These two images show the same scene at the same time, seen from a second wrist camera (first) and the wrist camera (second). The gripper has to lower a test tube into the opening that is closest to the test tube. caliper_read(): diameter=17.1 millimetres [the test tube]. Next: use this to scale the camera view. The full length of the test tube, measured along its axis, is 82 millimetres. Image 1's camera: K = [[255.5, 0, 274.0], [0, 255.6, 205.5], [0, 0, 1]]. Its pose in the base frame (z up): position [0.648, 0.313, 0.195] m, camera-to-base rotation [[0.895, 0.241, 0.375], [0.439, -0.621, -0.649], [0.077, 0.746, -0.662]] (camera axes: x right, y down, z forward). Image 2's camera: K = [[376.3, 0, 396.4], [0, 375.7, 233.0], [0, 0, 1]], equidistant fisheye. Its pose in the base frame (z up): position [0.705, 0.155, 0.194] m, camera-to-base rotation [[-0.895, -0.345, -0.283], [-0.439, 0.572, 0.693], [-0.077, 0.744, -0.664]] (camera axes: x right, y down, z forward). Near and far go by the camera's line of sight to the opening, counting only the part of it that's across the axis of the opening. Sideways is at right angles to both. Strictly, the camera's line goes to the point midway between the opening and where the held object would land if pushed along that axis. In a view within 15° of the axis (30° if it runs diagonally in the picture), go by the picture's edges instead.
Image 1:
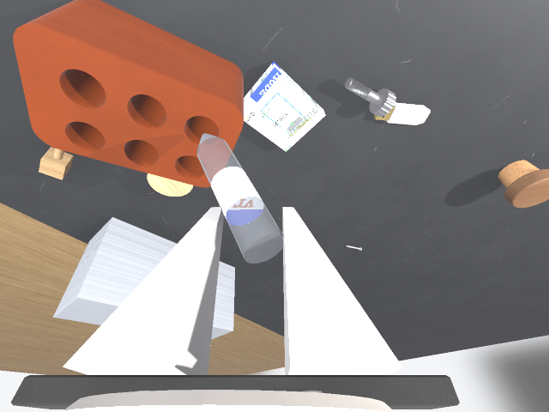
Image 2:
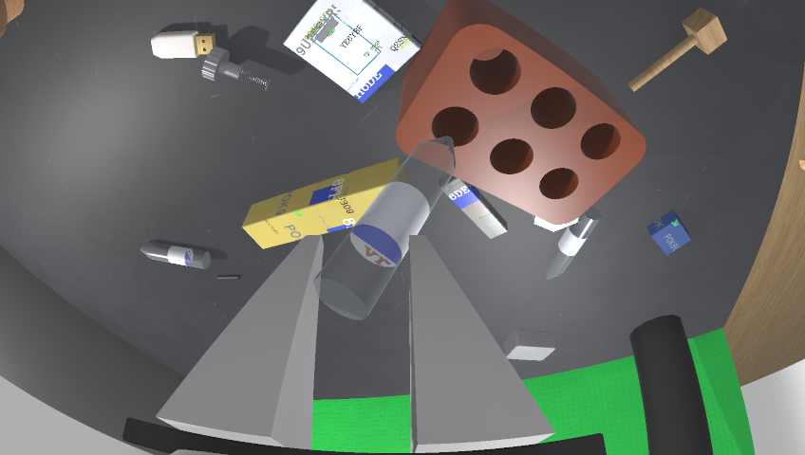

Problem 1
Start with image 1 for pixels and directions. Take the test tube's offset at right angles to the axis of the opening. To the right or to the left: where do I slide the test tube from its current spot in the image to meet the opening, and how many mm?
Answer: To the left, 2.4 mm
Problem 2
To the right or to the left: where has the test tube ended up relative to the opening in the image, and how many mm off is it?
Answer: To the right, 2.4 mm
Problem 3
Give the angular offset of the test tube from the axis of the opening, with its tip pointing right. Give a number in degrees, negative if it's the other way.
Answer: -20
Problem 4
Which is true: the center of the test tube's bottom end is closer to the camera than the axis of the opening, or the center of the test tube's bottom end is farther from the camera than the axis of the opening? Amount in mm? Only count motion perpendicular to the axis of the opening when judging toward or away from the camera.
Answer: closer, 2.6 mm
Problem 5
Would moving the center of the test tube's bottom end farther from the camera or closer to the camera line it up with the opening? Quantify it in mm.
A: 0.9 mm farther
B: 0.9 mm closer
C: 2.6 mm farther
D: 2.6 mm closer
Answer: C
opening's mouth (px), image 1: [202, 131]
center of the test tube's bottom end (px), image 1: [205, 136]
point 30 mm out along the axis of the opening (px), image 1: [195, 163]
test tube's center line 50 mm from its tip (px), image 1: [235, 194]
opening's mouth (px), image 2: [455, 127]
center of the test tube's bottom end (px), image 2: [448, 140]
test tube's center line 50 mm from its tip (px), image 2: [392, 221]
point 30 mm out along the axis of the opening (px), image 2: [458, 171]
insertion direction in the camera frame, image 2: [0.08, -0.74, 0.66]
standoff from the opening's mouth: 8.1 mm
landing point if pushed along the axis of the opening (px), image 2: [447, 129]
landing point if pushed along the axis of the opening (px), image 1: [206, 128]
